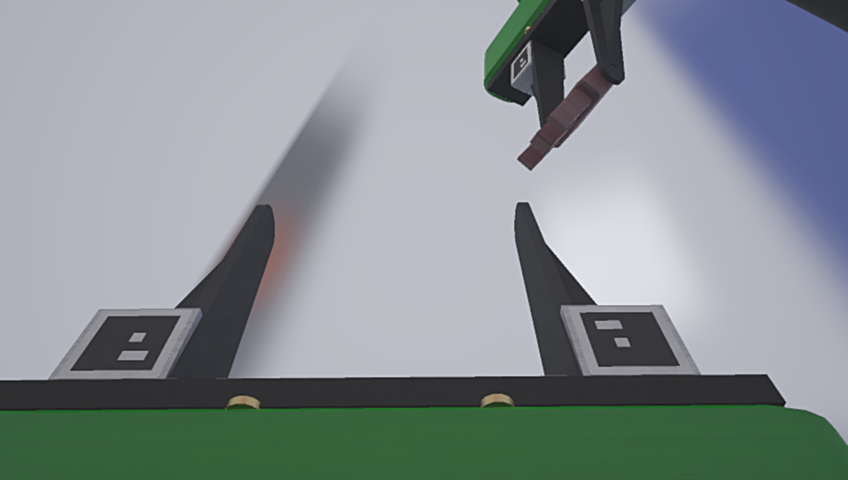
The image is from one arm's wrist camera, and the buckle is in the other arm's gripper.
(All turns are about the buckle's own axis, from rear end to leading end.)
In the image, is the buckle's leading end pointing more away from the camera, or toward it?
toward

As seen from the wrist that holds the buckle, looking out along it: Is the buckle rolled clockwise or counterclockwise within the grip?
clockwise
